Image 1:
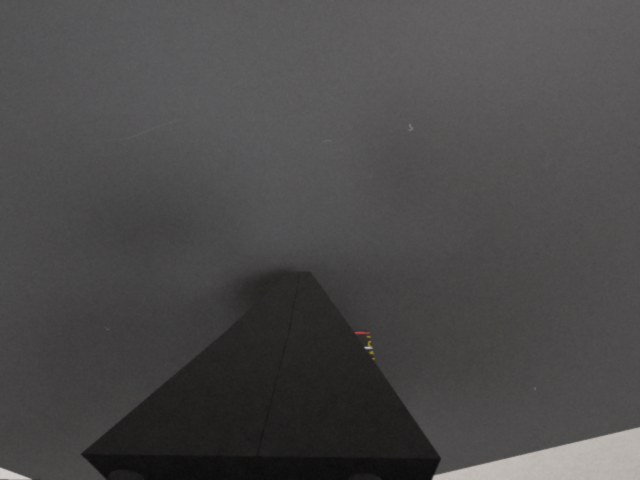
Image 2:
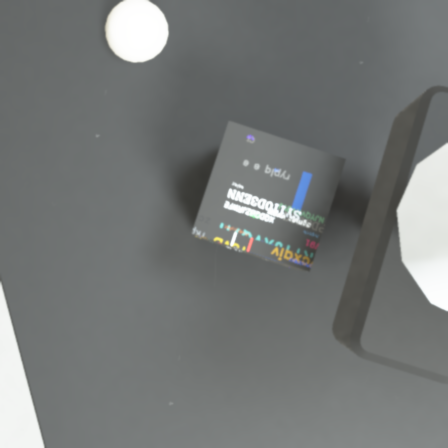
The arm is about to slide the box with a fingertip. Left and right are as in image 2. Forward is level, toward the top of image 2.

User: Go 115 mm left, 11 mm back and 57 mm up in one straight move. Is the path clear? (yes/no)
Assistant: no
